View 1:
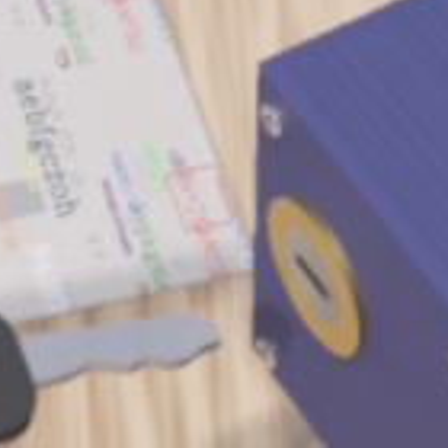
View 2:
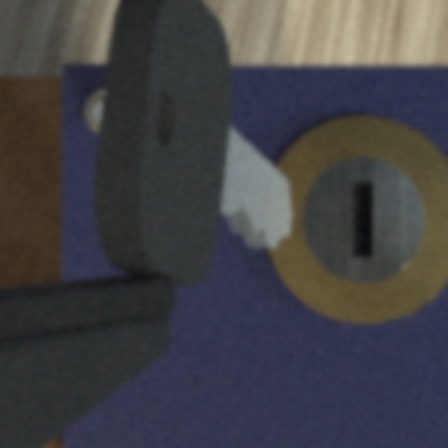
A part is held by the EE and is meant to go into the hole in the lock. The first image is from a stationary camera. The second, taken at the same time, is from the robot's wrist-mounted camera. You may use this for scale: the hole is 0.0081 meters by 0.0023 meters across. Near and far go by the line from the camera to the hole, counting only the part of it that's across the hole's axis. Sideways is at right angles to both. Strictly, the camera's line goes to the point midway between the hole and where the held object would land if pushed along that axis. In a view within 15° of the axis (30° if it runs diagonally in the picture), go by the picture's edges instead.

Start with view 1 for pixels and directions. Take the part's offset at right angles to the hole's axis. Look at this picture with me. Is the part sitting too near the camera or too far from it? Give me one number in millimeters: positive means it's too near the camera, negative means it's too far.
-2.5 mm

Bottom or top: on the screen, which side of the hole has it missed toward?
bottom

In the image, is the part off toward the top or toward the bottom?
Bottom

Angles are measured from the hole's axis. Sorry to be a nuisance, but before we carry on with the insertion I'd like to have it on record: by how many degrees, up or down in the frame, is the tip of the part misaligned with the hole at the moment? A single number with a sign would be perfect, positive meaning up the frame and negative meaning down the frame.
-15°
